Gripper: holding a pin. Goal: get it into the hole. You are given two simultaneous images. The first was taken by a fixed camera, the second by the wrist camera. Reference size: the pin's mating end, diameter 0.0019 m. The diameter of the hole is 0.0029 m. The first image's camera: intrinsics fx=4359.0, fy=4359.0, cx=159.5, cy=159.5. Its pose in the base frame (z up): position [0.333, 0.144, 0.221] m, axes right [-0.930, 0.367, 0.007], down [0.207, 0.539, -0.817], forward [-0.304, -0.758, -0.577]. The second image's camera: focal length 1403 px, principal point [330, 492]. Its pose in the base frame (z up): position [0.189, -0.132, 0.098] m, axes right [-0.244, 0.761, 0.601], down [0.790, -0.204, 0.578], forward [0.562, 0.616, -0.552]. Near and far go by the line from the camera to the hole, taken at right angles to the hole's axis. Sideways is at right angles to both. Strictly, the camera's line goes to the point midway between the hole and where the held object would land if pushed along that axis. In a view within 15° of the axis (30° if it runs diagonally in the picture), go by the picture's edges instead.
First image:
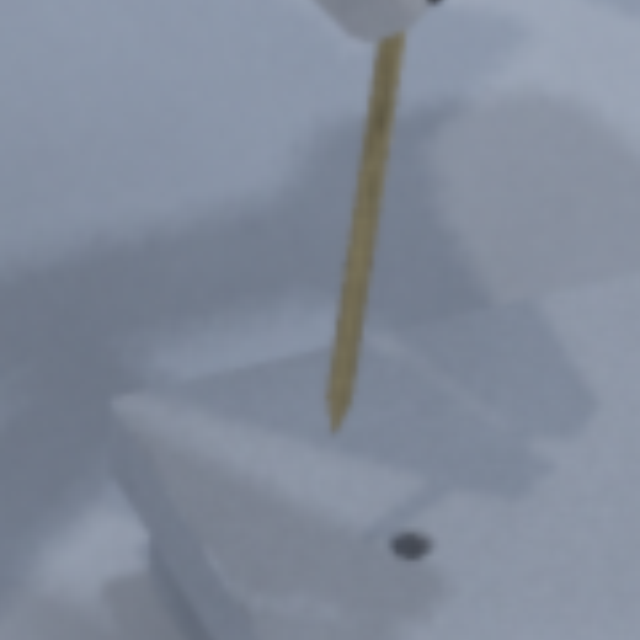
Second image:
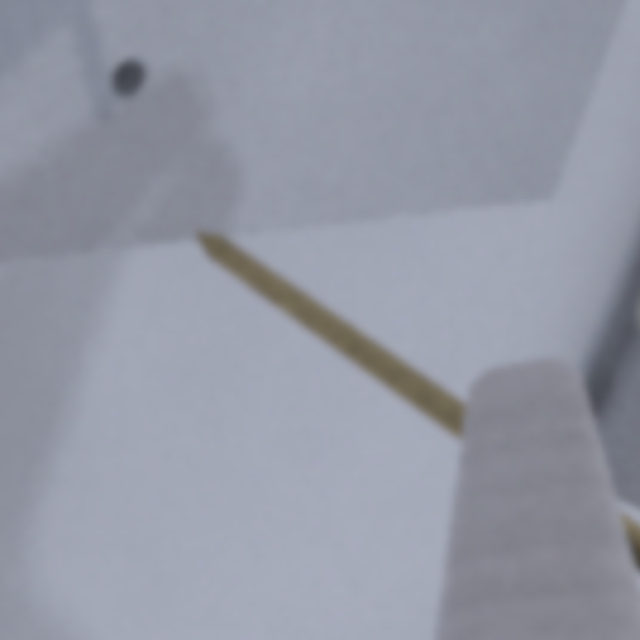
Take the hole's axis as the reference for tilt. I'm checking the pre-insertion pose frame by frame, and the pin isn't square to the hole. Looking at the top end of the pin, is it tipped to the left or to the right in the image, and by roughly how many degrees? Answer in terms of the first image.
To the right, about 5°
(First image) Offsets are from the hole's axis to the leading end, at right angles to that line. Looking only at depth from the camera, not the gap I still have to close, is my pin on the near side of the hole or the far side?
It's on the near side.
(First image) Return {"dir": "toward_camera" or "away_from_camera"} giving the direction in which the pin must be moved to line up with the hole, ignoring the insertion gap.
{"dir": "away_from_camera"}
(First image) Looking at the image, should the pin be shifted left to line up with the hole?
No
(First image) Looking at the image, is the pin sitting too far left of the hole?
Yes
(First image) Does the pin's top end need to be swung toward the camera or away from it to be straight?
The top end needs to be swung toward the camera.
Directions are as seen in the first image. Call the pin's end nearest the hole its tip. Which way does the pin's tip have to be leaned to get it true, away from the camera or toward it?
Away
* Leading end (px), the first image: [334, 433]
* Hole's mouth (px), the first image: [410, 543]
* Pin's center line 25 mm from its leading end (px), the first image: [380, 116]
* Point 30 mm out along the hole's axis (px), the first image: [427, 207]
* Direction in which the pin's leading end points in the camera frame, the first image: [-0.11, 0.89, 0.44]
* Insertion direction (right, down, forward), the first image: [-0.01, 0.82, 0.58]
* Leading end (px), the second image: [196, 233]
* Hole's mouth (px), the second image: [130, 80]
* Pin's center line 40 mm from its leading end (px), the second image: [582, 506]
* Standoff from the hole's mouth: 11.6 mm
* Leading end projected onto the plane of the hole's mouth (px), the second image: [111, 159]
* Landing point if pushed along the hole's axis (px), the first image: [329, 558]
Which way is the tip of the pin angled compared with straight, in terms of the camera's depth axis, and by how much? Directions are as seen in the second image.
Away from the camera, 10°
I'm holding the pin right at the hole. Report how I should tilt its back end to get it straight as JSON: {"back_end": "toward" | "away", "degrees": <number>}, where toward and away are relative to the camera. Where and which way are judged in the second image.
{"back_end": "away", "degrees": 10}
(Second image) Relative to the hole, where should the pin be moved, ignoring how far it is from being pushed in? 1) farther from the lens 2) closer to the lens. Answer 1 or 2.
2
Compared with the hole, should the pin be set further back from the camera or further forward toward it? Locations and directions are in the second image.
Further forward
